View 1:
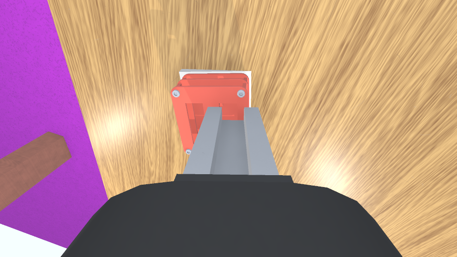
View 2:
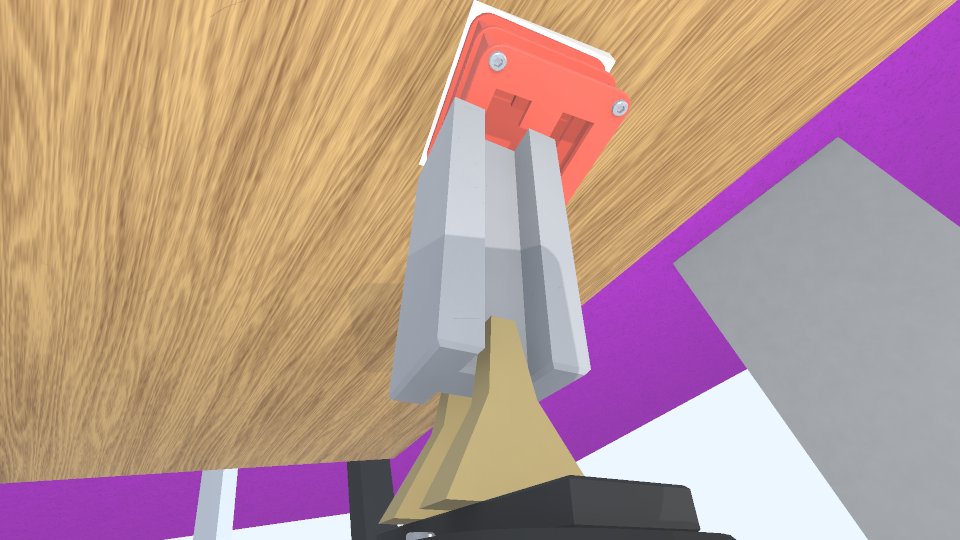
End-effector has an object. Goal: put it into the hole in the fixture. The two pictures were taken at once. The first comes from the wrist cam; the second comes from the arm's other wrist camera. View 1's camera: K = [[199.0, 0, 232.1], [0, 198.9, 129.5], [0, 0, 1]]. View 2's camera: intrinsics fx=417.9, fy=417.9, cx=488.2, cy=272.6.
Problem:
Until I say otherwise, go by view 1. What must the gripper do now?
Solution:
Tilt the object's rear end 3° left and 9° farther from the camera, pivoting on its leading end. Twist it 2° counterclockwise, as seen from its rear end. Move the object 17 mm left and 7 mm farther from the camera. Then guide it straight in.
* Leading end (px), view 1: (232, 129)
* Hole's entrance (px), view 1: (213, 125)
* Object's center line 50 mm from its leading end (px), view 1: (231, 163)
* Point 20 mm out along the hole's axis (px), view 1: (208, 138)
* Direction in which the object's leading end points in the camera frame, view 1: [0.01, -0.44, 0.90]
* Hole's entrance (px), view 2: (522, 154)
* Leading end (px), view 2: (483, 158)
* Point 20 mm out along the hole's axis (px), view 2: (532, 183)
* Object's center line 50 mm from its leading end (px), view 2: (483, 257)
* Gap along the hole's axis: 8 mm
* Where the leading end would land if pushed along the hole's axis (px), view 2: (480, 146)
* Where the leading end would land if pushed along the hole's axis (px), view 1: (233, 124)
